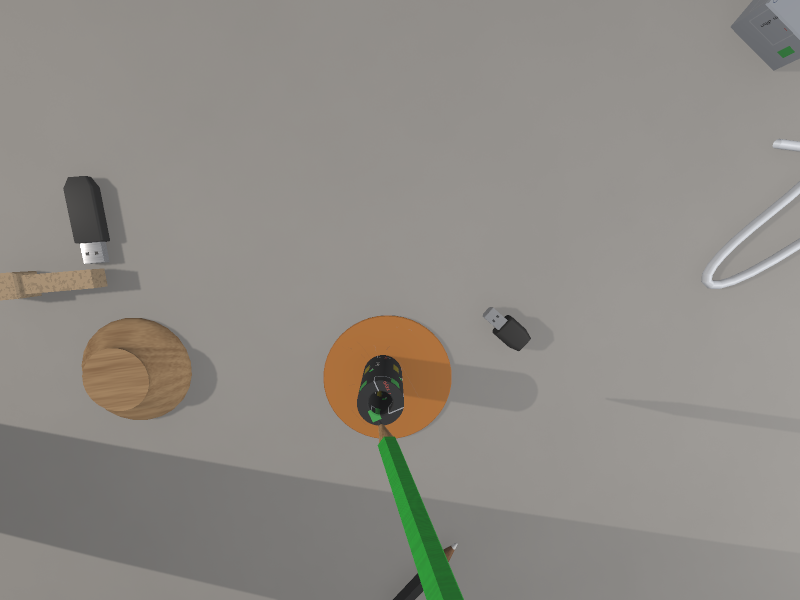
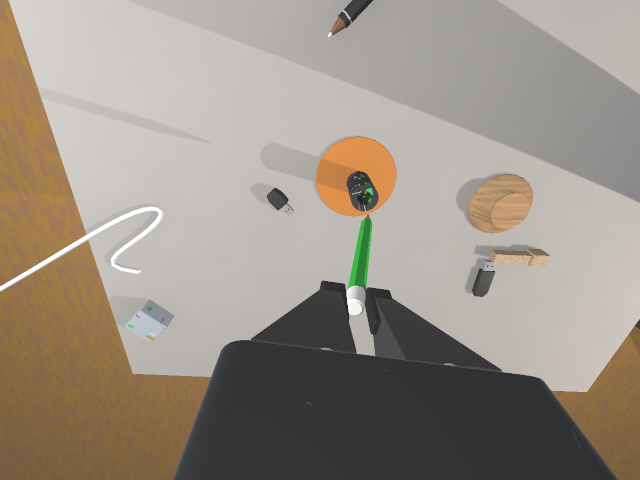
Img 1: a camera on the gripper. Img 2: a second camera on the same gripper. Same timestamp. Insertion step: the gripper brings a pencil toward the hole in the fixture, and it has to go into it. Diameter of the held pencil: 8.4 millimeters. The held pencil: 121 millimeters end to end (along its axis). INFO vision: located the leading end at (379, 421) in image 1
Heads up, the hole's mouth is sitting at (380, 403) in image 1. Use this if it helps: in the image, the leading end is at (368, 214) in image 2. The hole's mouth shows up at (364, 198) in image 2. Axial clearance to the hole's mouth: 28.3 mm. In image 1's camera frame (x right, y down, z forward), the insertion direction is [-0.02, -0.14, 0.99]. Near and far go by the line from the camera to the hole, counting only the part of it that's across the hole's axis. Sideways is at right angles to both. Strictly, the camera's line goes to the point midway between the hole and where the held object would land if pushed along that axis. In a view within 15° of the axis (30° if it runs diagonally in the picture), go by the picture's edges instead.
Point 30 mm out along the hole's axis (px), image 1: (378, 431)
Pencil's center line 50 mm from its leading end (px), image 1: (407, 496)
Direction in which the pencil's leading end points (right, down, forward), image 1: [-0.22, -0.16, 0.96]
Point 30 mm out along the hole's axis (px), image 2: (370, 211)
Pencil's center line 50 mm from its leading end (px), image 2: (364, 240)
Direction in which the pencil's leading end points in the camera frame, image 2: [0.19, -0.40, 0.90]
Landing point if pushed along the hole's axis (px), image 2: (363, 202)
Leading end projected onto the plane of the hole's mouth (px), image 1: (381, 396)
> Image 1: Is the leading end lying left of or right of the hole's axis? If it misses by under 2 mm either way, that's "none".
none
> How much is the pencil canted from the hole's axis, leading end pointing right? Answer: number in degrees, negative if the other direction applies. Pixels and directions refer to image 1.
-12
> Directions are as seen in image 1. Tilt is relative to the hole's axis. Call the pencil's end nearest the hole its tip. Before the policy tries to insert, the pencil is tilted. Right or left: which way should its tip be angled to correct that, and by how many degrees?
Right, 12 degrees
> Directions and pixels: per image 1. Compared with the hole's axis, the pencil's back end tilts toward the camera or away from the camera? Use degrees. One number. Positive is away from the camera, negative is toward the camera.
1
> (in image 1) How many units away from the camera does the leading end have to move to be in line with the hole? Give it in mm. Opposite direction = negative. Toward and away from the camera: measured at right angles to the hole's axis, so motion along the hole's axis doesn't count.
3.6
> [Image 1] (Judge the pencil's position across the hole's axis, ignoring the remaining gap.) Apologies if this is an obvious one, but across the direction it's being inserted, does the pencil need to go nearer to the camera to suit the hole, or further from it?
further
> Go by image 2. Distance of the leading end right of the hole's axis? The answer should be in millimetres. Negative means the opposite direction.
-2.3
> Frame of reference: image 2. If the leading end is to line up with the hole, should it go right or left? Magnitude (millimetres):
Right, 2.3 mm
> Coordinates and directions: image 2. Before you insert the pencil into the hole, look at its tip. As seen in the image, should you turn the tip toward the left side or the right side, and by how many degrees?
The left side, 9 degrees
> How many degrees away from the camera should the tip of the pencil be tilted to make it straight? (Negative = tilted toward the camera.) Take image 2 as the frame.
-7°
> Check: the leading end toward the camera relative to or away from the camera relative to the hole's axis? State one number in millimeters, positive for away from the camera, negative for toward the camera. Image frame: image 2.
2.8
